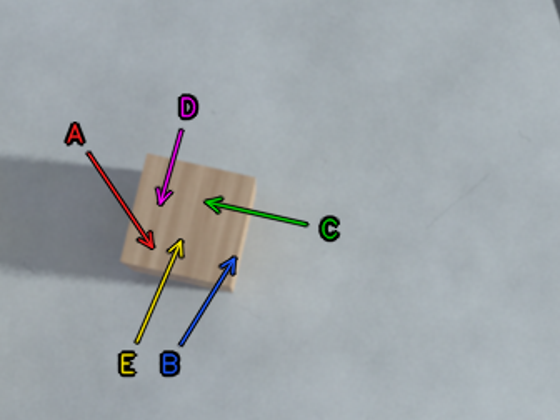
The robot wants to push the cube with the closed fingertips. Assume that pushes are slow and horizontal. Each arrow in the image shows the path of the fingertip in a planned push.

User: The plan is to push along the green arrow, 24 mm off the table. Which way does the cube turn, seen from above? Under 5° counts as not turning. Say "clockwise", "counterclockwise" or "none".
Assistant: counterclockwise
